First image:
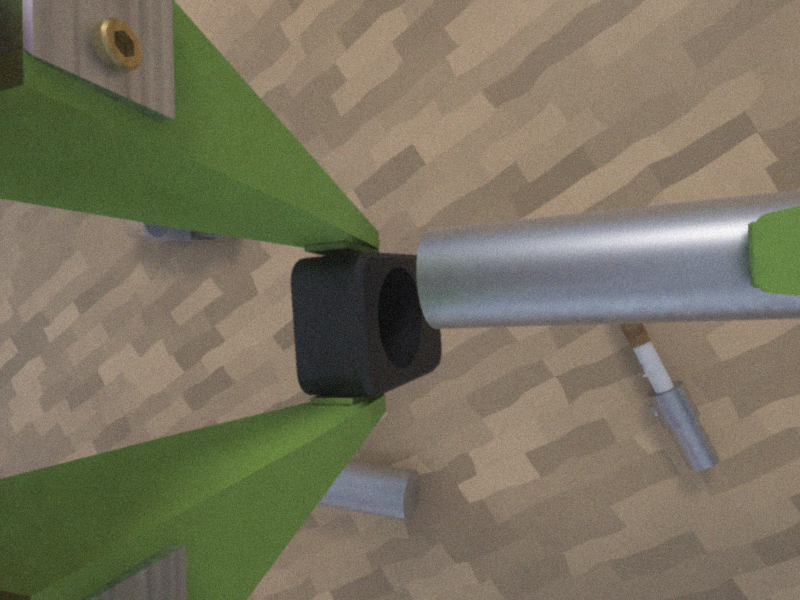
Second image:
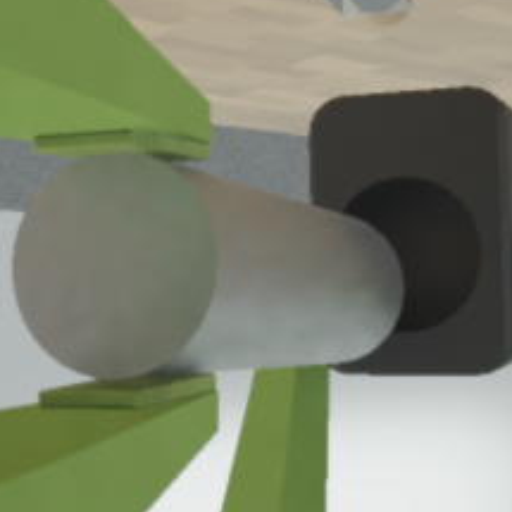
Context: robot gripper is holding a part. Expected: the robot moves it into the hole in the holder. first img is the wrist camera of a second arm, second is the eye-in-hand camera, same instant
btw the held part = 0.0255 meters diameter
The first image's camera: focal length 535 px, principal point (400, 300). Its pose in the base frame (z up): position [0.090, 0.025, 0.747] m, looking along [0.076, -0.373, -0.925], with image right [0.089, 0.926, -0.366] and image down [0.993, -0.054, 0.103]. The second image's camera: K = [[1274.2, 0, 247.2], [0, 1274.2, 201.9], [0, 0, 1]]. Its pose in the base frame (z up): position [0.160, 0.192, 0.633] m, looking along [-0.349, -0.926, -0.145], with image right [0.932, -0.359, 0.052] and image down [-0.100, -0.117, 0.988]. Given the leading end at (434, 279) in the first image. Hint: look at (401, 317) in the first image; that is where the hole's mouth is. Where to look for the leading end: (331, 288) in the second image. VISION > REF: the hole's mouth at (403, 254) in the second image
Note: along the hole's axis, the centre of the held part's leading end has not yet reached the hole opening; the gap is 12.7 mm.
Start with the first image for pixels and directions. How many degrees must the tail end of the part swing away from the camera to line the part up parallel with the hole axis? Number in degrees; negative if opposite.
-3
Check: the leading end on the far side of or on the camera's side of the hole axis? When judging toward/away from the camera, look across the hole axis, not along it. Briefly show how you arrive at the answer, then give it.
The first image: leading end at (434, 279), hole at (401, 317)
The second image: leading end at (331, 288), hole at (403, 254)
Let g be the gap along the axis, d the offset away from the first image's camera, and s the offset downward in the first image
s ≈ -9.7 mm
In the first image it looks 8.7 mm out along the axis: 0.9 g + 0.43 d + 0.02 s = 8.7
In the second image it looks 6.4 mm across the axis (down is positive): -1.0 d - 0.04 s = 6.4
Solving: g = 12.8 mm, d = -6.0 mm
Final answer: Camera's side
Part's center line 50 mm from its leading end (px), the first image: (650, 264)
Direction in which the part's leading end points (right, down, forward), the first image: [-0.92, 0.05, 0.39]
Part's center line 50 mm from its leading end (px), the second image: (222, 276)
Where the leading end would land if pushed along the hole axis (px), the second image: (351, 287)
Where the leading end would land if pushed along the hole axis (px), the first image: (390, 282)
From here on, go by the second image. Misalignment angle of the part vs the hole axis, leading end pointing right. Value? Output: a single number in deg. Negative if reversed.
0
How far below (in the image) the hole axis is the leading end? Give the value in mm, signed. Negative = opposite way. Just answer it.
5.9
